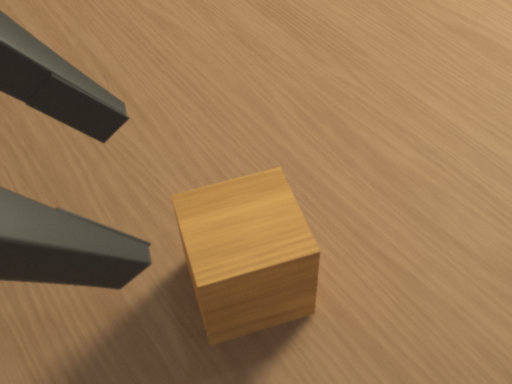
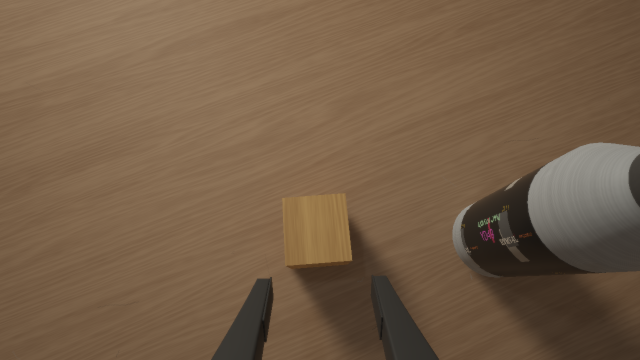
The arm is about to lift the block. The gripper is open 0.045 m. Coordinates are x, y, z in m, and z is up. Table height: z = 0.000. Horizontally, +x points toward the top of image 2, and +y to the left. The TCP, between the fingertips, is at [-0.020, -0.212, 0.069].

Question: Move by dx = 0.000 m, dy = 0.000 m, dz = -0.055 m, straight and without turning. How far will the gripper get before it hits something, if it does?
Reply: All the way

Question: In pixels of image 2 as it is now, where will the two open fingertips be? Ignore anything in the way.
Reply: [284, 286] and [358, 285]

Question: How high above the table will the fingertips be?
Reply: 0.014 m
